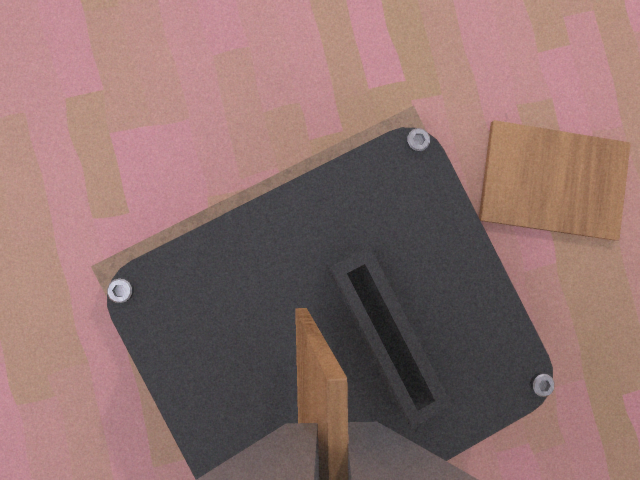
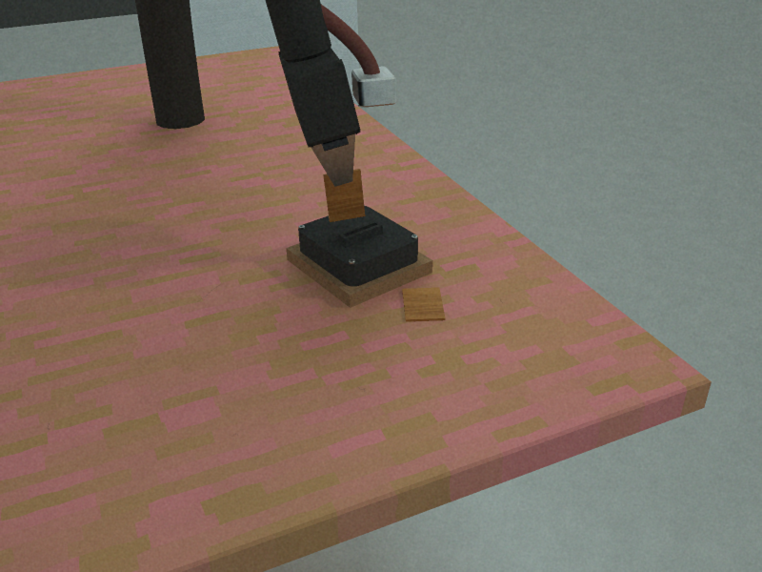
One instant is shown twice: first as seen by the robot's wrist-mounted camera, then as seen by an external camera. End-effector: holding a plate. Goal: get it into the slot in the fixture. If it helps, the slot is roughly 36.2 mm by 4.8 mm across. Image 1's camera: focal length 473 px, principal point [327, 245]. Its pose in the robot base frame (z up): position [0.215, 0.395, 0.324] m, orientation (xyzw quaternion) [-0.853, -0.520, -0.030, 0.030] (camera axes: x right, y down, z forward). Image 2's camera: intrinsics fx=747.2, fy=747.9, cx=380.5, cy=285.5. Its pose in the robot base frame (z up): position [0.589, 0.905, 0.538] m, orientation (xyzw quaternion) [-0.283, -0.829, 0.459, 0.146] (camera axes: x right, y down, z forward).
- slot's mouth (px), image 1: [391, 337]
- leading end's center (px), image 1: [302, 382]
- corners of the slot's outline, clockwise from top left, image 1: [346, 273], [364, 263], [435, 401], [417, 411]
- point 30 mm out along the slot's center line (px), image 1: [429, 368]
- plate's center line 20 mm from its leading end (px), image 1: [312, 418]
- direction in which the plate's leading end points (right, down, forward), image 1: [-0.15, -0.05, 0.99]
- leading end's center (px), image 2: [347, 218]
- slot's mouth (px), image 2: [360, 229]
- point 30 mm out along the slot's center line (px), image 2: [359, 199]
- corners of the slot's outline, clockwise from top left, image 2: [342, 234], [374, 222], [378, 224], [345, 236]
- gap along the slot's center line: 1 mm
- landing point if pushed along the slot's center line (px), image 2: [347, 220]
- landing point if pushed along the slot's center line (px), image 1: [302, 380]

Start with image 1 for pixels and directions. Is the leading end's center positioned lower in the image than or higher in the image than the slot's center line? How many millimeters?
lower, 10 mm

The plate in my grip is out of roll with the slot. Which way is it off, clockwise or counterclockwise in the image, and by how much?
Clockwise, by 26°.

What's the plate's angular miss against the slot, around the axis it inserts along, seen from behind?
26 degrees clockwise

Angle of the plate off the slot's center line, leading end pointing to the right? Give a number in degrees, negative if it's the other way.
-4

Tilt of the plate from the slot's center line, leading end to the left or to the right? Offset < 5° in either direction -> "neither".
neither

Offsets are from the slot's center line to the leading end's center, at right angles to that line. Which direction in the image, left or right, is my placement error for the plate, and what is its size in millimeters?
Left, 21 mm

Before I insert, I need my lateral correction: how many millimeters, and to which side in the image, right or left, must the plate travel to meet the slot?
21 mm, right

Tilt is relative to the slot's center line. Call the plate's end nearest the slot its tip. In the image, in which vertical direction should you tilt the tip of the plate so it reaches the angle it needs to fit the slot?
Down

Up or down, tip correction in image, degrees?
Down 4°

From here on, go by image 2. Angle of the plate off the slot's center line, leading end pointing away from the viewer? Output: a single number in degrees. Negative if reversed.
4

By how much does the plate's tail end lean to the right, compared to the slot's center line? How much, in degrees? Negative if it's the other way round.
-3

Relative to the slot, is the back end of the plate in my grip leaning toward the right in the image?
No
